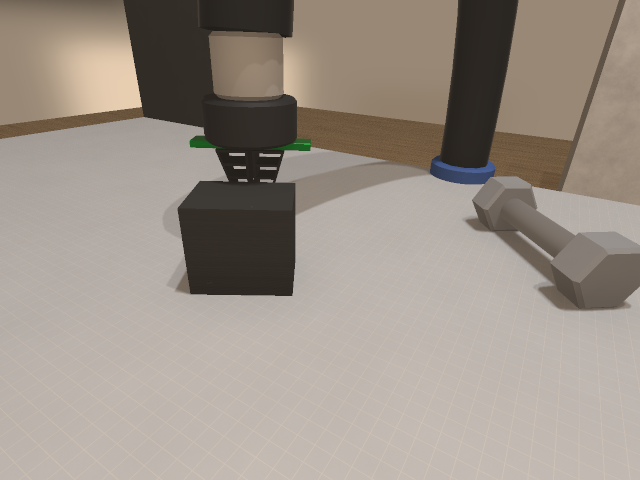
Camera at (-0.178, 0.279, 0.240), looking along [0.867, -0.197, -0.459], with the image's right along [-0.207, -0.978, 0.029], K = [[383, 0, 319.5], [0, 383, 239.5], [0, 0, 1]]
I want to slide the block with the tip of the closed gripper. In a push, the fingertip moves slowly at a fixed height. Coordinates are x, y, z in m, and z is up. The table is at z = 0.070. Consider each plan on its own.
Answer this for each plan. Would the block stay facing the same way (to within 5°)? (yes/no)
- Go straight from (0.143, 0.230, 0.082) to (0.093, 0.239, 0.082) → no
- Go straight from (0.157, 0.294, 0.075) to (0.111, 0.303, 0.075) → no
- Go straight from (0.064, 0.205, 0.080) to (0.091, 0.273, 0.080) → yes
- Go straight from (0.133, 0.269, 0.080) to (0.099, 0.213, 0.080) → no
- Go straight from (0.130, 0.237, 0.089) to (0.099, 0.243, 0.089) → no
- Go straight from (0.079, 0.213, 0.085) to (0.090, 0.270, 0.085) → yes
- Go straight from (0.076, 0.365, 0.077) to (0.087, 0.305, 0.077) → yes
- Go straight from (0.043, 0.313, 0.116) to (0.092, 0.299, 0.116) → no
